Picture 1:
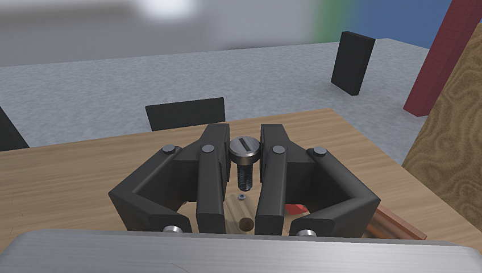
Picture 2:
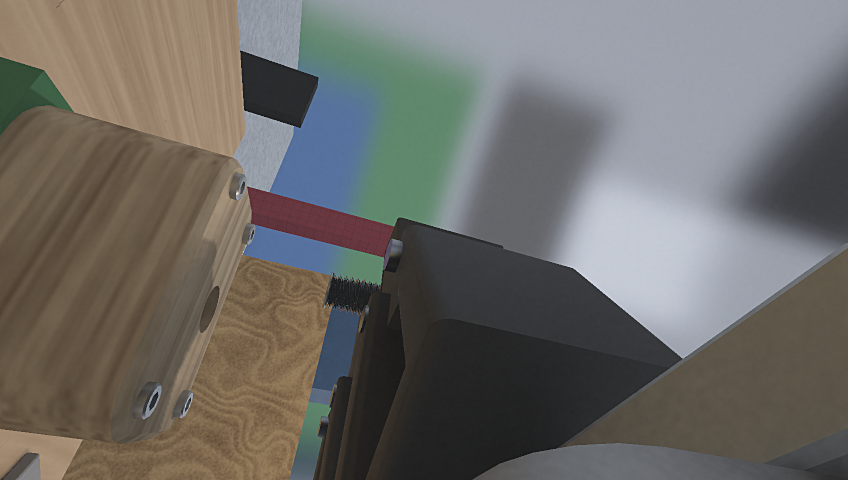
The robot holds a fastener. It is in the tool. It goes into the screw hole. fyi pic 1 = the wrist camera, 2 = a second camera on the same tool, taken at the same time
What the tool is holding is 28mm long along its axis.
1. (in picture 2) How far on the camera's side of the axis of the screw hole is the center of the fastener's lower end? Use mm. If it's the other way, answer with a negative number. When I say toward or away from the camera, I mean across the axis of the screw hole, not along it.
-5.4
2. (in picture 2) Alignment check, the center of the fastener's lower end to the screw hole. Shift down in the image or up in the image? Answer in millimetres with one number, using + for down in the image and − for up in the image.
8.2
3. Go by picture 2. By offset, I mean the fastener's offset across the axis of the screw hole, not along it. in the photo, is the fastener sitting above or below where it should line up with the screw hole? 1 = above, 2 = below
1
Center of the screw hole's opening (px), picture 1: (246, 224)
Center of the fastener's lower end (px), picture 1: (245, 186)
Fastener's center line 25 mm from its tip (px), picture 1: (244, 149)
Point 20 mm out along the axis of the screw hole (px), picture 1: (246, 200)
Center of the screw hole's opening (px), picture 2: (209, 309)
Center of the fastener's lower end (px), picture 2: (326, 289)
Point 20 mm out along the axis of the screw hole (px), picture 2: (320, 331)
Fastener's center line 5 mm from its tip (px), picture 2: (350, 295)
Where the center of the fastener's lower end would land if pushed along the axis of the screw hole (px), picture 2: (230, 267)
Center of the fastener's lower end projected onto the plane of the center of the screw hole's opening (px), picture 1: (245, 209)
